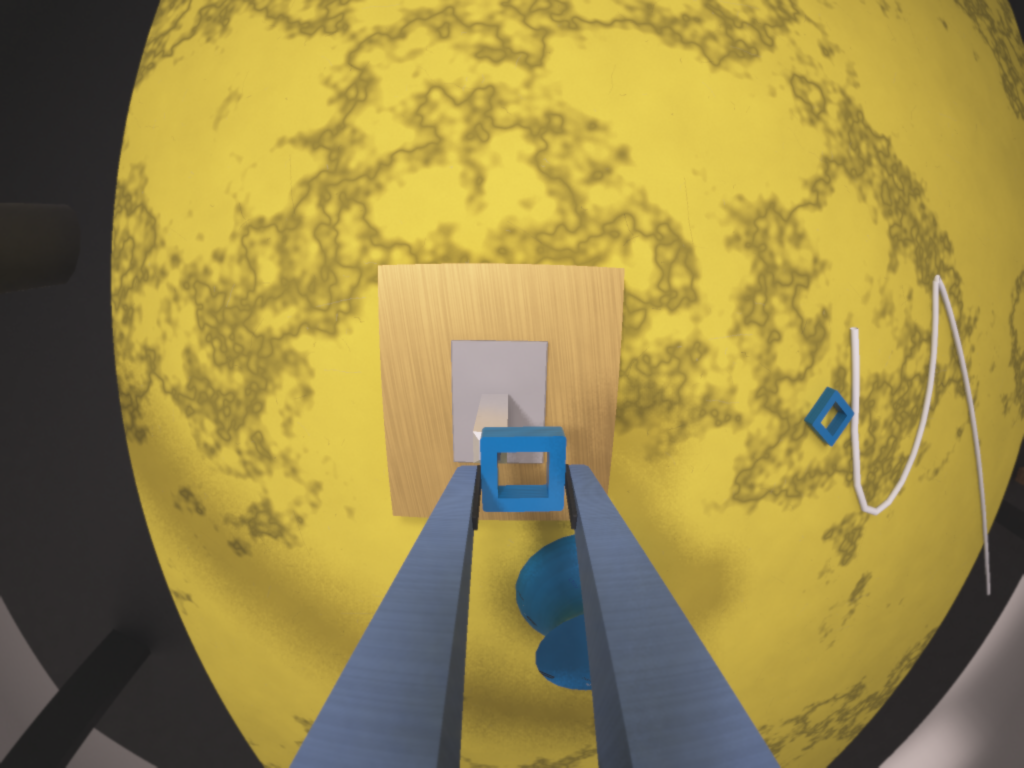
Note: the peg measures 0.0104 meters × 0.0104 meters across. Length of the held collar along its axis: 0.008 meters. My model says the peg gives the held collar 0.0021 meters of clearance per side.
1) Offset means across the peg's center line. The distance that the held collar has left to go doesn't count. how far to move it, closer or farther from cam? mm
closer, 3.6 mm
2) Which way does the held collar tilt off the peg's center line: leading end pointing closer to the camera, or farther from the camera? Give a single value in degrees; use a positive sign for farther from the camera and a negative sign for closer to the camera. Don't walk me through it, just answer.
0
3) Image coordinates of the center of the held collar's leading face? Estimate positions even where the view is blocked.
[522, 463]
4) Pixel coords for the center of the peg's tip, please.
[489, 450]
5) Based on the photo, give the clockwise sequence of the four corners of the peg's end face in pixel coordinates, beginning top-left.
[479, 440], [500, 440], [500, 460], [479, 460]
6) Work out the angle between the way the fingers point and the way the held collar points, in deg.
13
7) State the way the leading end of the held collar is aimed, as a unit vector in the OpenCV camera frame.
[0.00, -0.24, 0.97]
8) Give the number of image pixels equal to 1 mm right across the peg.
3.3
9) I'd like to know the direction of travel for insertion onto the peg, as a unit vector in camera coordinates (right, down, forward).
[0.00, -0.24, 0.97]
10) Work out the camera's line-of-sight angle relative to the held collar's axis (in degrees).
25
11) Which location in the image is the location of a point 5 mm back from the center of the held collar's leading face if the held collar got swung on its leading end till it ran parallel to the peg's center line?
[522, 470]
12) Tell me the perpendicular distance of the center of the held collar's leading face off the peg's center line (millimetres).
10.6
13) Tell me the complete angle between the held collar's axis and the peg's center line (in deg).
0
